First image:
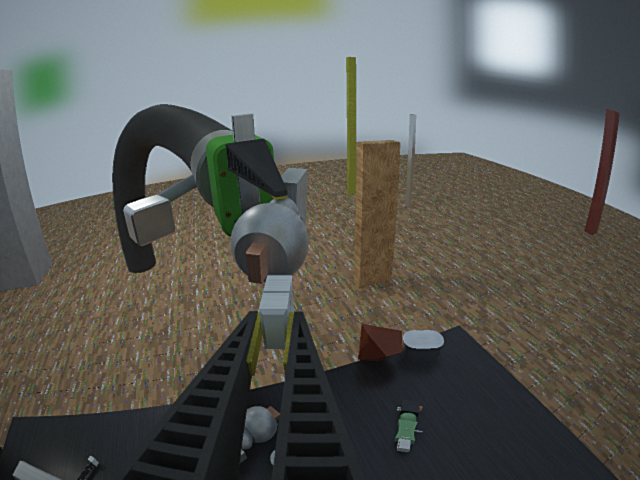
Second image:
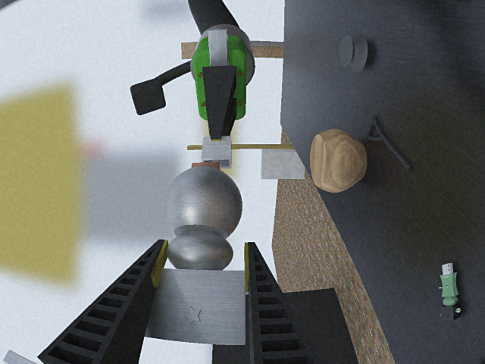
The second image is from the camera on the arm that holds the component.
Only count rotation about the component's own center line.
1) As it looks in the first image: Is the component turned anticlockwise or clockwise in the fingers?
Clockwise

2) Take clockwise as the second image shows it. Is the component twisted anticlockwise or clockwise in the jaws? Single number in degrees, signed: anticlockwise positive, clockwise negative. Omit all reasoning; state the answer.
3.2
